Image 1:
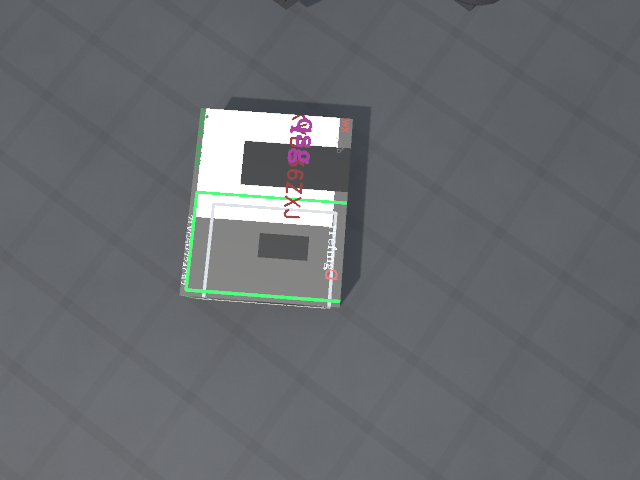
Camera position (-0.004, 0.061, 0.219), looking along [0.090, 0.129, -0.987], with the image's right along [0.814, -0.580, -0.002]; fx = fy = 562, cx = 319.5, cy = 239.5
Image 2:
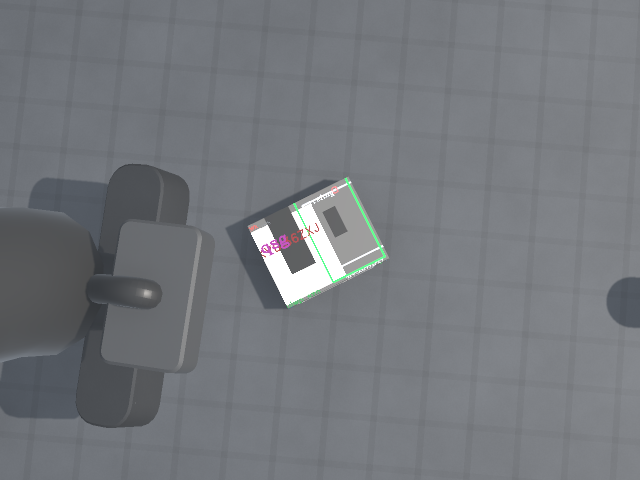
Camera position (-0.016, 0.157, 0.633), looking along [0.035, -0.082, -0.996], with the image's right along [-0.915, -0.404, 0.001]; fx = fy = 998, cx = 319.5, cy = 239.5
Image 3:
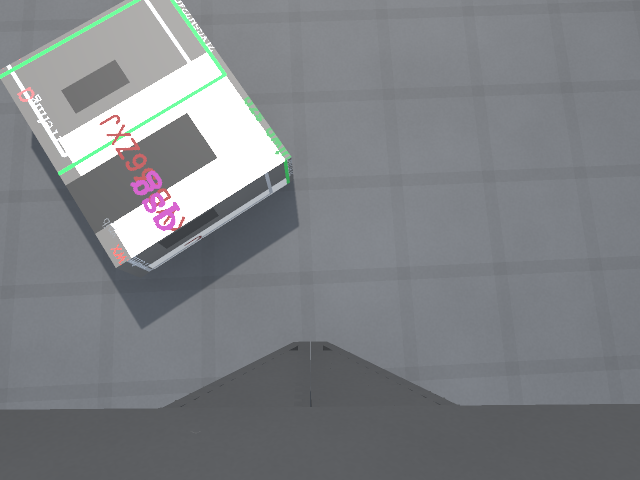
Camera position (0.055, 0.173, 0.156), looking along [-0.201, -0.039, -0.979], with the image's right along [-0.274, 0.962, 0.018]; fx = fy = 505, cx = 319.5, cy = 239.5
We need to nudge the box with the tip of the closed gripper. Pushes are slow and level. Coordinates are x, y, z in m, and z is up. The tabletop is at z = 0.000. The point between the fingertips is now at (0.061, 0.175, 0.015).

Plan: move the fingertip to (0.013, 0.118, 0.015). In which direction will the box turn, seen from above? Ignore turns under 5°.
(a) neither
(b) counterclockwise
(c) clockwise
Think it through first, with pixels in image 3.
The push goes from (310, 368) to (168, 153).
In image 3, it goes mostly up.
The center of mass is at (152, 128). Projected to the push's height, it's at (148, 122).
The push's line passes through the center of mass.
Pushing up, through the center of mass, slides it with almost no turn.
Answer: a

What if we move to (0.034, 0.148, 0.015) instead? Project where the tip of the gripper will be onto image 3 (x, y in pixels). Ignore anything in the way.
(248, 247)

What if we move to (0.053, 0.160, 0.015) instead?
(266, 325)

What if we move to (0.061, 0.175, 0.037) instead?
(310, 373)

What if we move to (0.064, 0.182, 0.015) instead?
(333, 389)

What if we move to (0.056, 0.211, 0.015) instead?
(445, 387)
